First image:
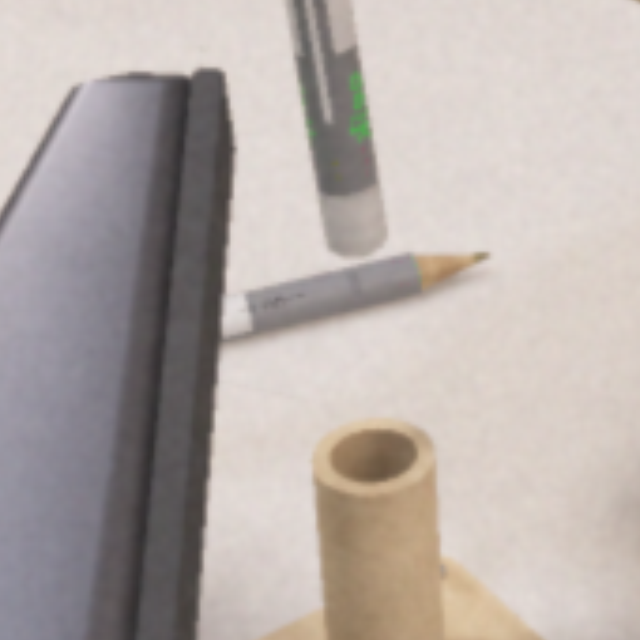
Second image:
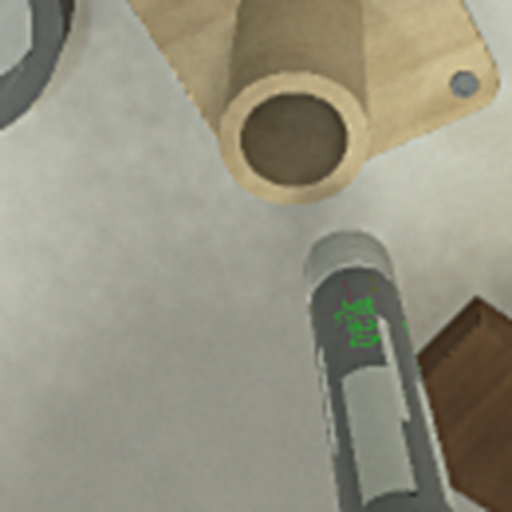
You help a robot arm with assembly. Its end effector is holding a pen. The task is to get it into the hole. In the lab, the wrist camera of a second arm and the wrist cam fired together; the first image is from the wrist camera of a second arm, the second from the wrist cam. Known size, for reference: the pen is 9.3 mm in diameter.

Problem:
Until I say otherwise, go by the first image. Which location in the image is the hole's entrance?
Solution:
[373, 455]

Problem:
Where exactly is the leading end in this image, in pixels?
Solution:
[358, 246]

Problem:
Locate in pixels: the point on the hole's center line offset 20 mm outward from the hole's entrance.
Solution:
[366, 344]

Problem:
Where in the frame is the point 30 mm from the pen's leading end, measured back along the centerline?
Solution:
[327, 60]

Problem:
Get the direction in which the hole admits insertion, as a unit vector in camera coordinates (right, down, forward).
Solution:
[0.02, 0.91, 0.41]

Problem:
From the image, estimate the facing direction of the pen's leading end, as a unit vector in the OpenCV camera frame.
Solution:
[0.11, 0.93, 0.36]

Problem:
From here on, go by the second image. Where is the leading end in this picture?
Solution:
[346, 265]

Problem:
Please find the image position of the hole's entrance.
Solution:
[294, 140]

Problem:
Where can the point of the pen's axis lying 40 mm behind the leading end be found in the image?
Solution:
[385, 452]

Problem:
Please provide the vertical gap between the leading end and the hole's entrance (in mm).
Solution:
33.2 mm

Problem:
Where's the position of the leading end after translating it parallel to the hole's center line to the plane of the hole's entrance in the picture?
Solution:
[343, 140]

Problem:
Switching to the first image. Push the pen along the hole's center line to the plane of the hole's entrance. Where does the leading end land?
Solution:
[370, 431]

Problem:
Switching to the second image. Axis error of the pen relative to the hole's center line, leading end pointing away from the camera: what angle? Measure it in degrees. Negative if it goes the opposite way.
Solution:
5

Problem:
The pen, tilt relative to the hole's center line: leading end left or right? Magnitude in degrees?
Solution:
Left, 4°

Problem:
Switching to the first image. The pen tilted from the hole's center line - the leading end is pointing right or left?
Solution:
Right
